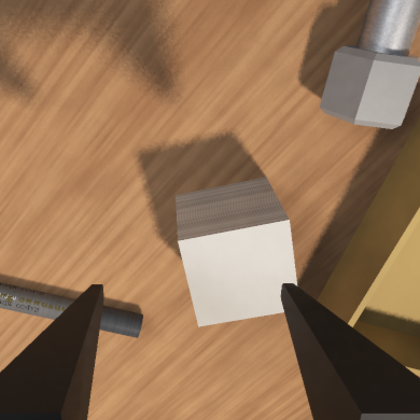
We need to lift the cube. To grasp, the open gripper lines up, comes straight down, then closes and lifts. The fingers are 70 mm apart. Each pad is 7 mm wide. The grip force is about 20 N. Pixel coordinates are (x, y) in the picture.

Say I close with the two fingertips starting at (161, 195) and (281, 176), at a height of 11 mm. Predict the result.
It's held firmly, and lifts cleanly.
